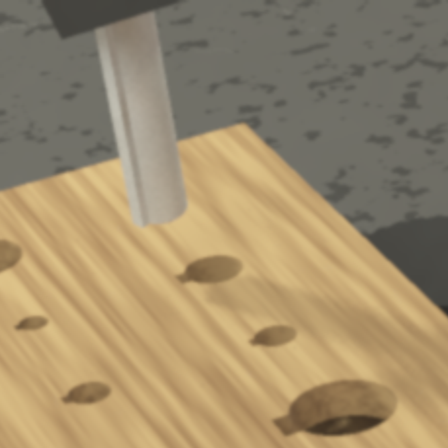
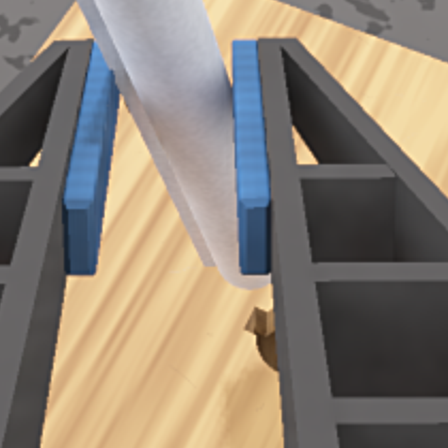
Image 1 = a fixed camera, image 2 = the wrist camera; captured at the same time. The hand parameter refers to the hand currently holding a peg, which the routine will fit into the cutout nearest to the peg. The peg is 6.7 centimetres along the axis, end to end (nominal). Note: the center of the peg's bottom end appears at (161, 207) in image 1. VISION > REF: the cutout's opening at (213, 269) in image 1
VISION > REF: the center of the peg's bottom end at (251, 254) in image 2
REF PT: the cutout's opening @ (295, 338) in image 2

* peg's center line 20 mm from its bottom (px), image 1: (142, 108)
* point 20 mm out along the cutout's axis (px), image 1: (195, 158)
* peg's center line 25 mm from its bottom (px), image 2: (215, 165)
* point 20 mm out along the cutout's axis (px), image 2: (301, 251)
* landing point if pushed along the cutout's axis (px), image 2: (250, 309)
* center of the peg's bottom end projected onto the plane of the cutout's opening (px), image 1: (173, 277)
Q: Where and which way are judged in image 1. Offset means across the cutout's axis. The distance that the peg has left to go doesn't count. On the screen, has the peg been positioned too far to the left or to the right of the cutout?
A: It has been positioned too far to the left.
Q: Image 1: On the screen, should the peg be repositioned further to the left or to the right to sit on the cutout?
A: It should be repositioned further to the right.
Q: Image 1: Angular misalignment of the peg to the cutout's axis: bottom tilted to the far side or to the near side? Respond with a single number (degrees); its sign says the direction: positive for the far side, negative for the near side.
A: 13
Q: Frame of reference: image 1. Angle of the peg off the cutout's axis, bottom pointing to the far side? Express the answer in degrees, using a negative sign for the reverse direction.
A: 13
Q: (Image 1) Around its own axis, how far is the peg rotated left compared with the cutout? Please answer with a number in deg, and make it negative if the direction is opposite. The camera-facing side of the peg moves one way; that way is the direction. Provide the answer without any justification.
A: -27
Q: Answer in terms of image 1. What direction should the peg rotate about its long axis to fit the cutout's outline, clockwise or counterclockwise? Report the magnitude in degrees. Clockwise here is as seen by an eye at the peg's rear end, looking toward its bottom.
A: clockwise, 27°
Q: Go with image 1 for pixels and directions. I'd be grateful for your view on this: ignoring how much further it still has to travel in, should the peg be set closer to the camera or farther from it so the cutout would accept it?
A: farther
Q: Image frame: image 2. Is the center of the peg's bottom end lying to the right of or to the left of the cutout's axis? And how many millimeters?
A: left, 6 mm
